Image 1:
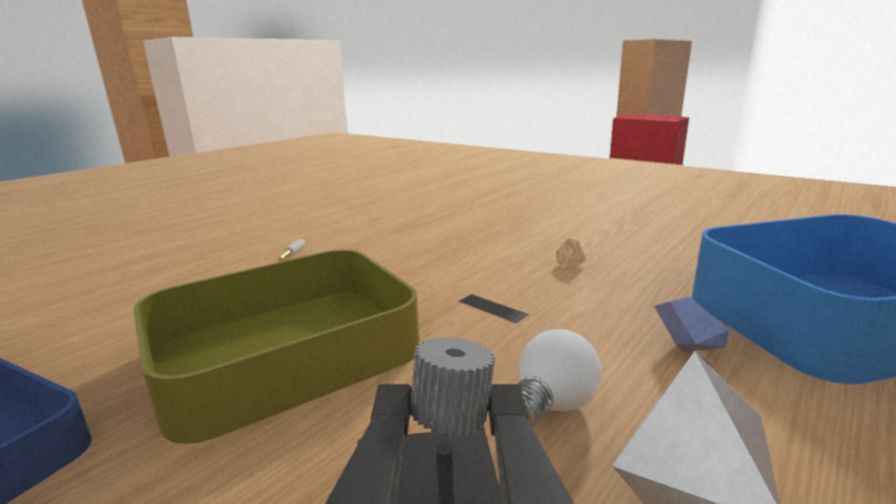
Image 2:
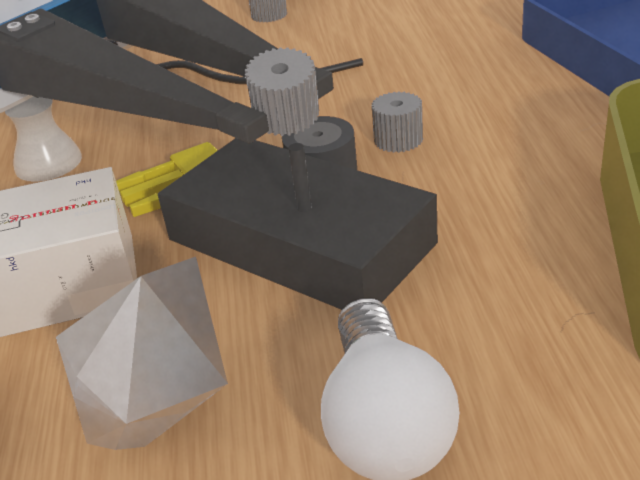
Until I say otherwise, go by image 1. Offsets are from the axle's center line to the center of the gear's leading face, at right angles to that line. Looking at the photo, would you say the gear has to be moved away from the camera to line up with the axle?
Yes
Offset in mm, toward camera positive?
0.9 mm
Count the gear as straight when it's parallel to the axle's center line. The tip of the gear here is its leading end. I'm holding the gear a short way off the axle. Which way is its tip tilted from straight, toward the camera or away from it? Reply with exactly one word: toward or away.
toward
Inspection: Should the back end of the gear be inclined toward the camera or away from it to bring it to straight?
The back end should be inclined 9° toward the camera.
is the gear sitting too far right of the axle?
yes
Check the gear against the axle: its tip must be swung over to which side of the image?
Right
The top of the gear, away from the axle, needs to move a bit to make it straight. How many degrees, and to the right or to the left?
8° to the left
